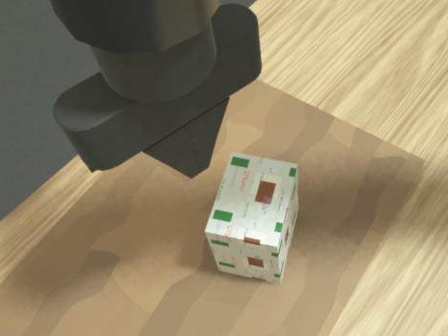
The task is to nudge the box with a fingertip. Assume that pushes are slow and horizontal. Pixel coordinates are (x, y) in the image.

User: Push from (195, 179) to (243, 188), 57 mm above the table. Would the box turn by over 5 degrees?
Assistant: Yes
